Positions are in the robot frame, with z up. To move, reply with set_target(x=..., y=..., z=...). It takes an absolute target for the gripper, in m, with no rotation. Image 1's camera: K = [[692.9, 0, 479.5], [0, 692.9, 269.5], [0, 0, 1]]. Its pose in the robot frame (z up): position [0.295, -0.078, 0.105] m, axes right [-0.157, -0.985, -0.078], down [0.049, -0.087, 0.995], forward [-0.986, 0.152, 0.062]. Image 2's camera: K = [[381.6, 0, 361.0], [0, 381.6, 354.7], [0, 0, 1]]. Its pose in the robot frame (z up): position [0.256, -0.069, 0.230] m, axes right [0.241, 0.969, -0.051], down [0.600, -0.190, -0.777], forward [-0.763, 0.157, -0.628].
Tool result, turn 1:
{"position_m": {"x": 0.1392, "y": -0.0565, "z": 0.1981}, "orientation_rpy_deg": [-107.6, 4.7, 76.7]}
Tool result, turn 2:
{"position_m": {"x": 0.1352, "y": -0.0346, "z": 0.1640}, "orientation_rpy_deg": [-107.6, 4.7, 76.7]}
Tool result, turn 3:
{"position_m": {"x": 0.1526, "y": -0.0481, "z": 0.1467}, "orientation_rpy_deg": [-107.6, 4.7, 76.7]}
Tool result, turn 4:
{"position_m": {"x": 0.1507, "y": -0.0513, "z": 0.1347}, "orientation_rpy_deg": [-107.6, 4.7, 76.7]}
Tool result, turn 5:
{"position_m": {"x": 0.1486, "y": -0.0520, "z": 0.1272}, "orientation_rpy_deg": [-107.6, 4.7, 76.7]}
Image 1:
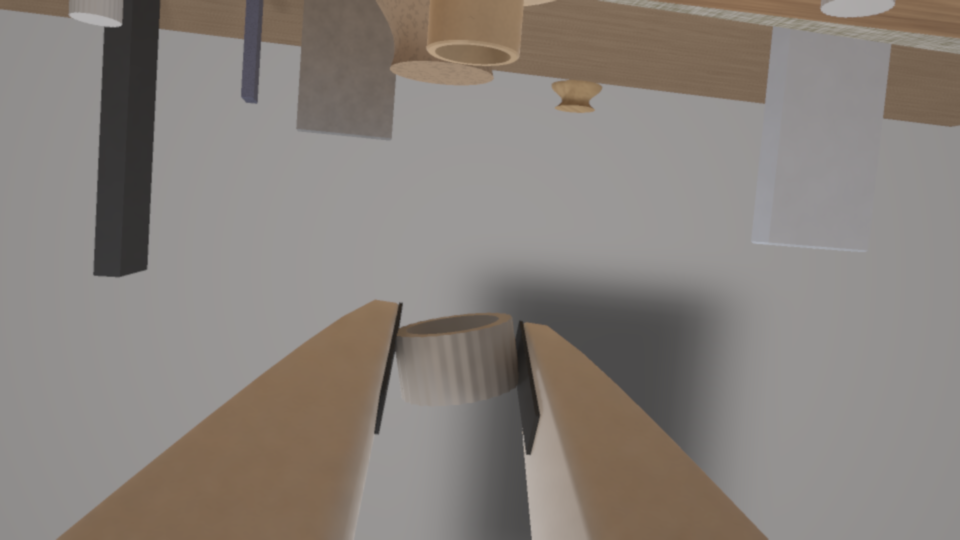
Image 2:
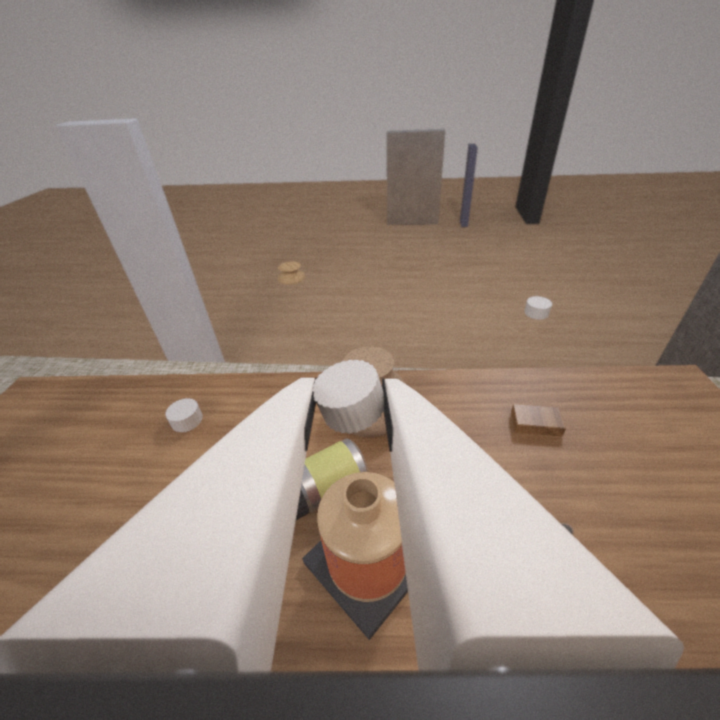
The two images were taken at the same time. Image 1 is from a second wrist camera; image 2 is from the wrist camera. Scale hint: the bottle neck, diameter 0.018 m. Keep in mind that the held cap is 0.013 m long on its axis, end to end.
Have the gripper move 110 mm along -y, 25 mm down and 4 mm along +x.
set_target(x=0.1526, y=-0.1620, z=0.1022)

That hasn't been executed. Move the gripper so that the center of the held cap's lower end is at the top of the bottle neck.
set_target(x=0.1519, y=-0.0526, z=0.0743)
